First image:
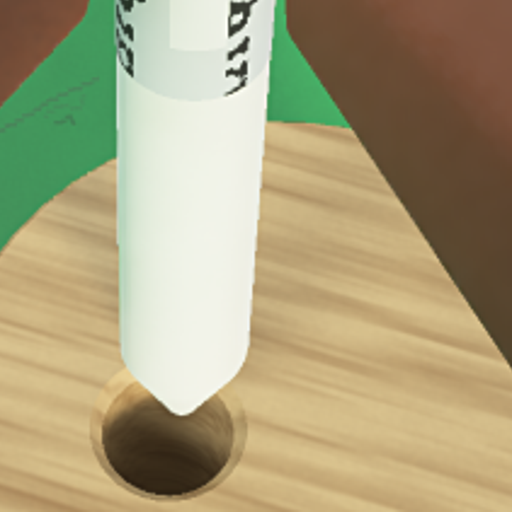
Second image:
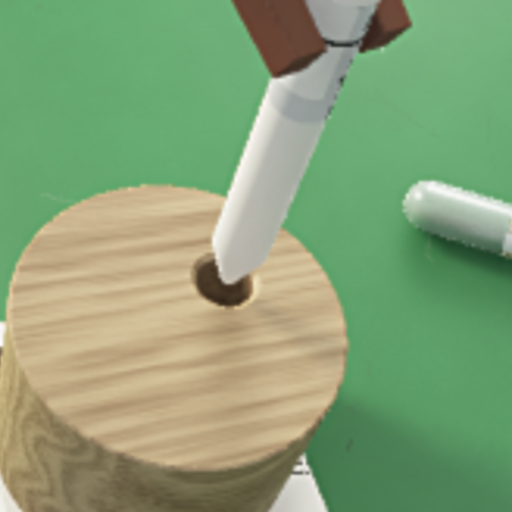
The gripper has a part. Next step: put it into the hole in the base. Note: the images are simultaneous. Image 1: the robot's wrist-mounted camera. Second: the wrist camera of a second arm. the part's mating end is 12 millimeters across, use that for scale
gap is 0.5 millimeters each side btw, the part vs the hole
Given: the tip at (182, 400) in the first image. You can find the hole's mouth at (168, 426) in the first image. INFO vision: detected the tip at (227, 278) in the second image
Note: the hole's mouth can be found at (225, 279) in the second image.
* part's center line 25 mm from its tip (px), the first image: (187, 248)
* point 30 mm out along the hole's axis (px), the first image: (186, 240)
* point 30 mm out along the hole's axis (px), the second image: (259, 189)
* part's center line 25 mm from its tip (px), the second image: (258, 201)
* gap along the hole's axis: 2 mm
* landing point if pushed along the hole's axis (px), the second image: (225, 285)
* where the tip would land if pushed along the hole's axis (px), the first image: (180, 414)
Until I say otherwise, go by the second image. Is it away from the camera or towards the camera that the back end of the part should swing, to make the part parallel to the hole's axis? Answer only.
towards
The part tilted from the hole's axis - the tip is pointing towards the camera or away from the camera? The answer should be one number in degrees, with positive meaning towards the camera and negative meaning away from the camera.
2
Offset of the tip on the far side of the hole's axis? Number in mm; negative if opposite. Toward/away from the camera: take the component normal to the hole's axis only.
-2
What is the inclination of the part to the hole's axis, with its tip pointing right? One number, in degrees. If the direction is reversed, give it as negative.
-1
